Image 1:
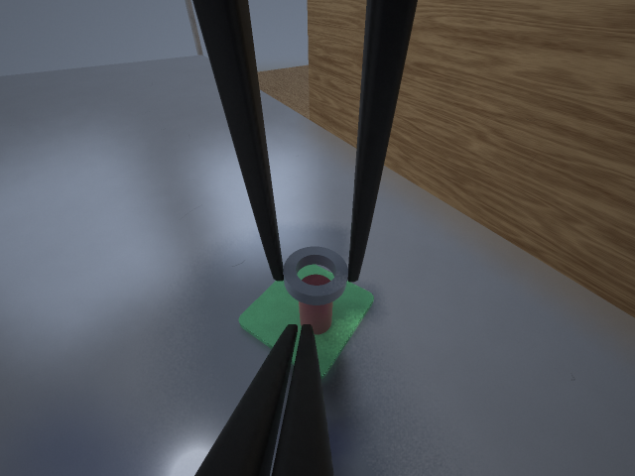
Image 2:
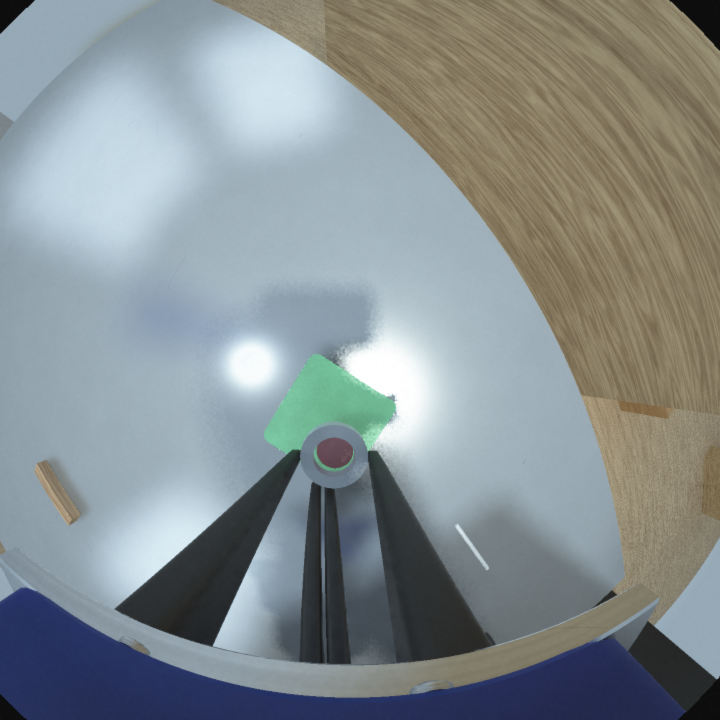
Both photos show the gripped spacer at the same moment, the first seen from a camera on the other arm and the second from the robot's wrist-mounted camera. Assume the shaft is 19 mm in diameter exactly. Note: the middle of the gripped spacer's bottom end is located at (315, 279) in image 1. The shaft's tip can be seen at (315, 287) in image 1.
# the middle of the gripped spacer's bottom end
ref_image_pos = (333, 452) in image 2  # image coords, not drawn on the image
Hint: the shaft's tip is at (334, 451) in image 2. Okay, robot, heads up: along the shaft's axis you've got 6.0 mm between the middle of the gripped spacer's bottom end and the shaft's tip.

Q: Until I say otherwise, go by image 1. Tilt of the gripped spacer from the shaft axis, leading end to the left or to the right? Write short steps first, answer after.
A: Leading end at (315, 279)
10 mm back along its center line: (316, 266)
If it were straight, that would be at (315, 265)
The difference has a component of 1.2 px to the right
At about 2.03 px/mm, that's 1.2 / 2.03 = 0.6 mm
Its back end leans asin(0.6 / 10) = 3° that way, so its leading end points to the left
So: Left

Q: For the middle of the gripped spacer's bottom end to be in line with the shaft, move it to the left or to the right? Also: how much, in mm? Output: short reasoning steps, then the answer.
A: Leading end at (315, 279), shaft at (315, 287)
Gap along the axis ≈ 6.0 mm
Pushed straight on, it lands at (315, 286)
Its miss has a component of 0.2 px to the left
Scale that way ≈ 1.89 px/mm
Offset = 0.2 / 1.89 = 0.1 mm
So: 0.1 mm right
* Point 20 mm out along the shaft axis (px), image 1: (315, 261)
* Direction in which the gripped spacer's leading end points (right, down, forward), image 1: [-0.06, 0.73, 0.68]
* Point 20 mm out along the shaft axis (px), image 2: (333, 463)
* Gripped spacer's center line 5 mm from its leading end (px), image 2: (334, 456)
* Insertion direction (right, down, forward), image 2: [-0.02, -0.01, 1.00]
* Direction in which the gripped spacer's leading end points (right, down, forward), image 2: [-0.08, -0.02, 1.00]
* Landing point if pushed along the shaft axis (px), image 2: (334, 449)

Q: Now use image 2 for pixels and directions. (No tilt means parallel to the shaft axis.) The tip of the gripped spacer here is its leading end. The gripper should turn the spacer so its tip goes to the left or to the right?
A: So the tip goes to the right.

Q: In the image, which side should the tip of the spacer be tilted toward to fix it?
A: Right
